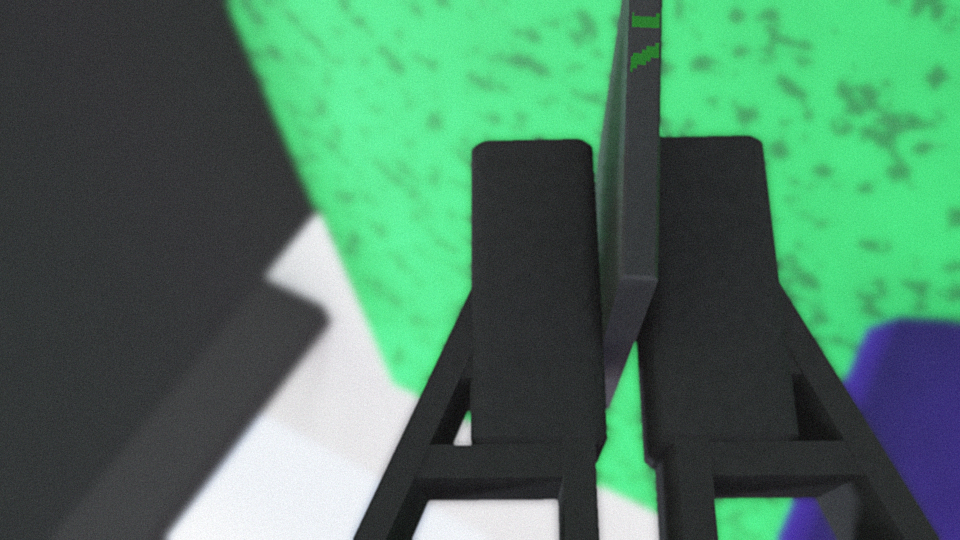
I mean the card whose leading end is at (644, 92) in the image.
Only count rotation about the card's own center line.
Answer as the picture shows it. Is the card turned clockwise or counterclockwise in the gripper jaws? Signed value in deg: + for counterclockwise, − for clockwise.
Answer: -5

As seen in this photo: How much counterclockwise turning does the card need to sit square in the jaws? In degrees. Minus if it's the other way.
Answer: 5

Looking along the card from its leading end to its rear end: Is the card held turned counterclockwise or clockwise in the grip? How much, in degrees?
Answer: clockwise, 5°
